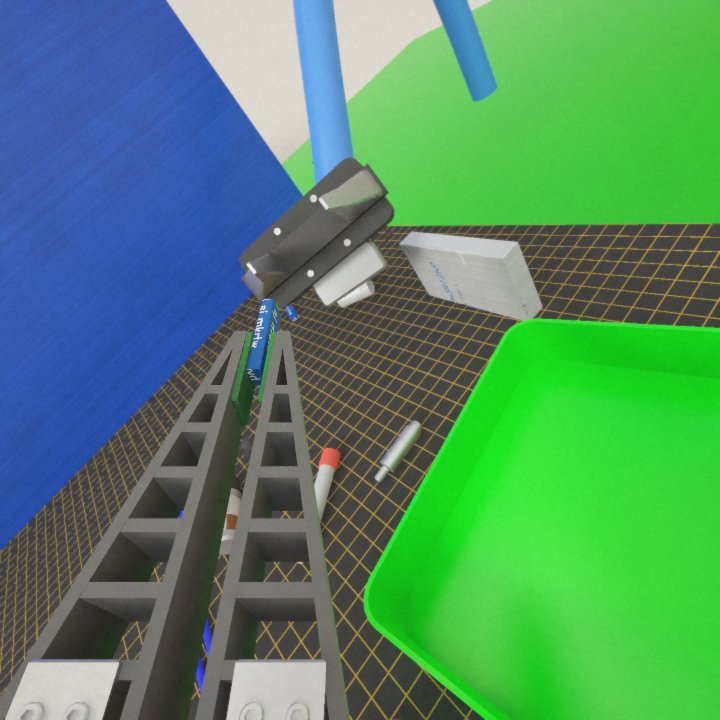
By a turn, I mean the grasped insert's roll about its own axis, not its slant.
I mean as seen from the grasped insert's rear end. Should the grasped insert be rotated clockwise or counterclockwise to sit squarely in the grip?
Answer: clockwise

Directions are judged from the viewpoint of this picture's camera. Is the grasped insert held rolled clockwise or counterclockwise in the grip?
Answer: counterclockwise

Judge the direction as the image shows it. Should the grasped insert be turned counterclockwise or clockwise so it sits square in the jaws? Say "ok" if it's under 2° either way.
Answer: clockwise

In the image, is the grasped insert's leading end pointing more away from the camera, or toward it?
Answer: away

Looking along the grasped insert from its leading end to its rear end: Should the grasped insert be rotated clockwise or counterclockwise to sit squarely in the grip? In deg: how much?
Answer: 9.2° counterclockwise
